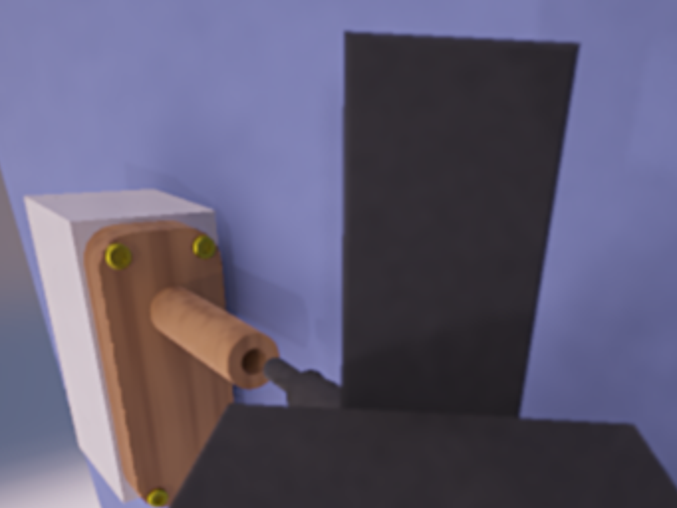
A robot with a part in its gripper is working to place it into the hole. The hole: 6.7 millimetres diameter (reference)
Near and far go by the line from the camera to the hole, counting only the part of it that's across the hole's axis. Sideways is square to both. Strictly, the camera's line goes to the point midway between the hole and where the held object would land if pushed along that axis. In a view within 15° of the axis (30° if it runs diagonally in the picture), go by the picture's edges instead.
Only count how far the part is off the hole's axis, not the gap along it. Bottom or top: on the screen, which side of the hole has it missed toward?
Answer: top

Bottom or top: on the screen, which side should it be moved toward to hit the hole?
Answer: bottom

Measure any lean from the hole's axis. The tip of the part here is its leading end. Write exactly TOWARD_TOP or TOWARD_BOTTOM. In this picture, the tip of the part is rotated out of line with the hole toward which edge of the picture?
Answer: TOWARD_TOP

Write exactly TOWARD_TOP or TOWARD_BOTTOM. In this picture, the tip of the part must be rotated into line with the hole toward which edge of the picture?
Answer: TOWARD_BOTTOM

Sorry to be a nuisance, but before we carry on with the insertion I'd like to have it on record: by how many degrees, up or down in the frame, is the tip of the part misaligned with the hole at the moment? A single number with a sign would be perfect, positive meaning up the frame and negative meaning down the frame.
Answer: +2°
